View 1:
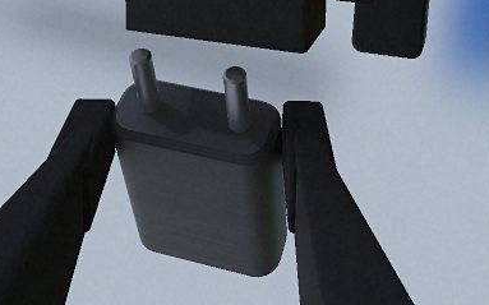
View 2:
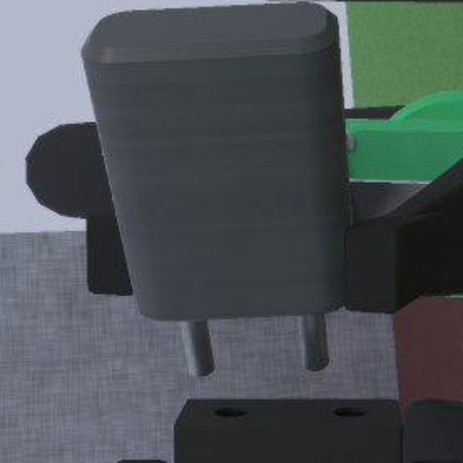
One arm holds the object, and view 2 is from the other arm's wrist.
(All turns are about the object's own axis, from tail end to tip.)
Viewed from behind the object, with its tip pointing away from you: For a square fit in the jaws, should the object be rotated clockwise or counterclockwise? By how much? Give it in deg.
clockwise, 16.8°

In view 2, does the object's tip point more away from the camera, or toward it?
away
